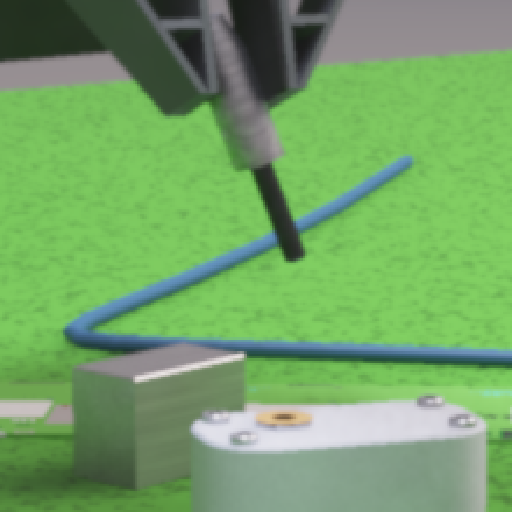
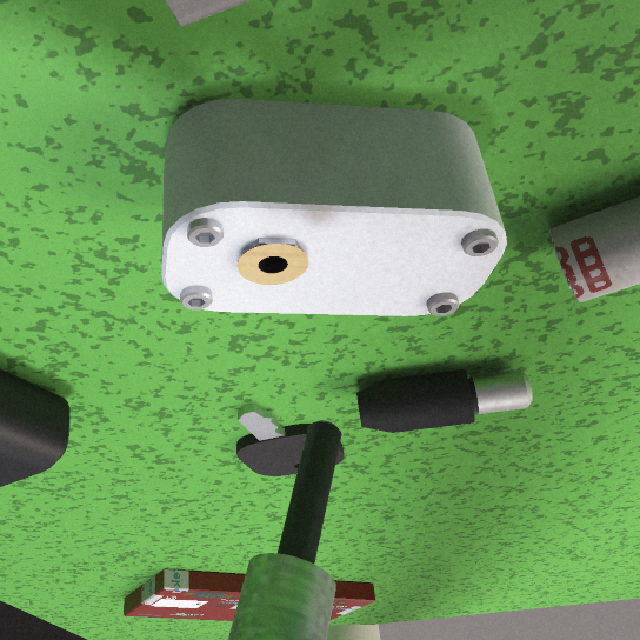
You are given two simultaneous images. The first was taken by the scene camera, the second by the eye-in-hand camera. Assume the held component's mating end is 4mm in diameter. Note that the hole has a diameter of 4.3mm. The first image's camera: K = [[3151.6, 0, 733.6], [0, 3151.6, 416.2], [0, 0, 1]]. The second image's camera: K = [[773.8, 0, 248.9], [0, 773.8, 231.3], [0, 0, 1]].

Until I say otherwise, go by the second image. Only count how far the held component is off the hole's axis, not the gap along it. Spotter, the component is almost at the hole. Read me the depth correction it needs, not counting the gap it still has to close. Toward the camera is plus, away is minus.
-3.5 mm
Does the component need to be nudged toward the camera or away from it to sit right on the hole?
Away from it
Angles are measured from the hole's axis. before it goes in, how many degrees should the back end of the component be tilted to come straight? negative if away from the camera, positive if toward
-11°
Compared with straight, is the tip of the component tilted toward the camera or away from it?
The tip is tilted 11° away from the camera.
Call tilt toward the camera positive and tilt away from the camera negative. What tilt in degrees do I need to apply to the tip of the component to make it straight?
+11°
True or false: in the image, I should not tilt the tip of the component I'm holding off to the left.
False
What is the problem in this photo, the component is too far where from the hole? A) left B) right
B
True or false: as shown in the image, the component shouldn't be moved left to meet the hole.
False
